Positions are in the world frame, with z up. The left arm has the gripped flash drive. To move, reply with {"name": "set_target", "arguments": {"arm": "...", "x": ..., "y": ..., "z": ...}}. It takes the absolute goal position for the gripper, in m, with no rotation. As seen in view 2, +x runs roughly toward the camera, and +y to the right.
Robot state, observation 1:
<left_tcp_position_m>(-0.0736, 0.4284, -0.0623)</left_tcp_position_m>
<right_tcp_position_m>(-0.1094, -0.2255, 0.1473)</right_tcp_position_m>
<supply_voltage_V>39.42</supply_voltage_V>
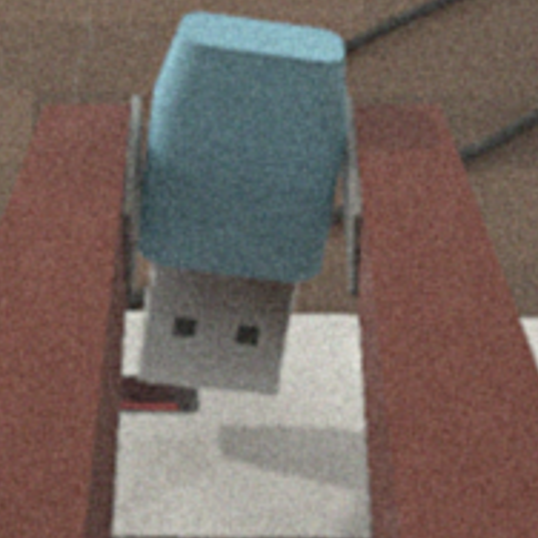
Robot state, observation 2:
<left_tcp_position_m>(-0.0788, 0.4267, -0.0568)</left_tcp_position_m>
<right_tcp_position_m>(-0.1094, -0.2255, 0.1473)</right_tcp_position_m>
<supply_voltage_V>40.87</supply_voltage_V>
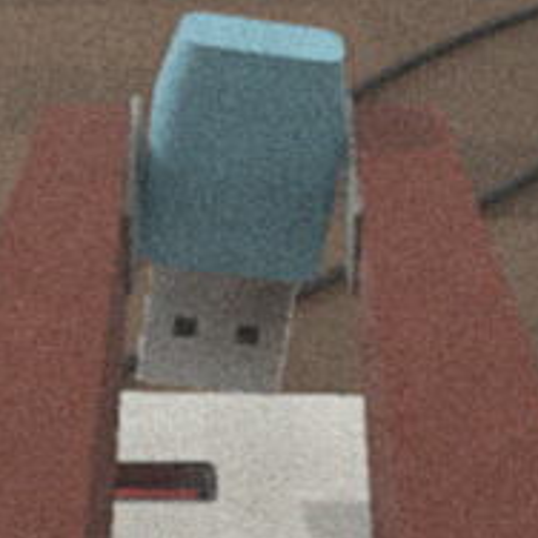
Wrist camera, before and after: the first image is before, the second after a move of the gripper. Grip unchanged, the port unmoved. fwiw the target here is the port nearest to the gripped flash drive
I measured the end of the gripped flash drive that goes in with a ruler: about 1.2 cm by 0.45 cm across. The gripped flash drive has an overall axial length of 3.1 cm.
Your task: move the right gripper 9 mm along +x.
{"name": "set_target", "arguments": {"arm": "right", "x": -0.1004, "y": -0.2255, "z": 0.1473}}
